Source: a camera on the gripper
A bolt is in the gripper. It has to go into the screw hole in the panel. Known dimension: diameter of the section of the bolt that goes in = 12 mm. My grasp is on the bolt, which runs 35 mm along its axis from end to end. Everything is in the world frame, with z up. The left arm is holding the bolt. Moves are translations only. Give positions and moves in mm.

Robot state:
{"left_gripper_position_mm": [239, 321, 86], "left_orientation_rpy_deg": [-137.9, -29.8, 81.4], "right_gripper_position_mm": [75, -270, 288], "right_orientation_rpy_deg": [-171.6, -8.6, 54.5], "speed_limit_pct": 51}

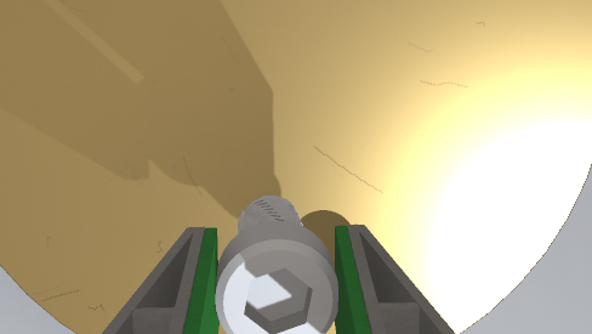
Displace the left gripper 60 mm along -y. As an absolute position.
[239, 261, 86]
